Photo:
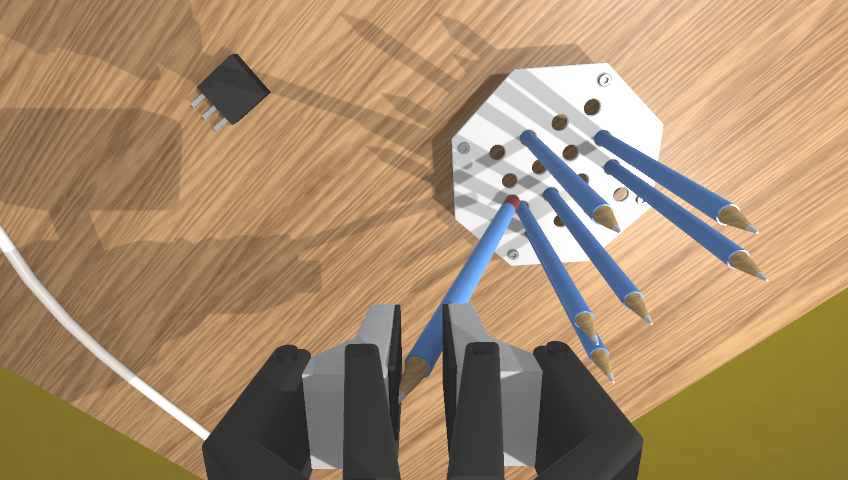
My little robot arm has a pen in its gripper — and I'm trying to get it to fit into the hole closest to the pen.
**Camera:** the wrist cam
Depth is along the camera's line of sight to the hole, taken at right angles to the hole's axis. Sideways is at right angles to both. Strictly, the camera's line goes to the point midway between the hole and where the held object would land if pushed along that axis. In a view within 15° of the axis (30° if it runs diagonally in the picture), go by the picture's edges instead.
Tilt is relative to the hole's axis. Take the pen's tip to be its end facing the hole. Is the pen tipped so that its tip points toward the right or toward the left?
Its tip points toward the right.

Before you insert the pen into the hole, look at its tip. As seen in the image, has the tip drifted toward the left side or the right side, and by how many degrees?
The right side, 17 degrees

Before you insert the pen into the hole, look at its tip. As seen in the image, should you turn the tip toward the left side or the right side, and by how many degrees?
The left side, 17 degrees

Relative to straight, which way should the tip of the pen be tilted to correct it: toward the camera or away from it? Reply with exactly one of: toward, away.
toward

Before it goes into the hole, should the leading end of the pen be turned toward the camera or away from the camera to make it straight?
toward

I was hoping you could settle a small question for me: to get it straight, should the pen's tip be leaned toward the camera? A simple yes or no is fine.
Yes

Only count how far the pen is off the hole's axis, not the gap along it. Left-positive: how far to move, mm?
-3.4 mm
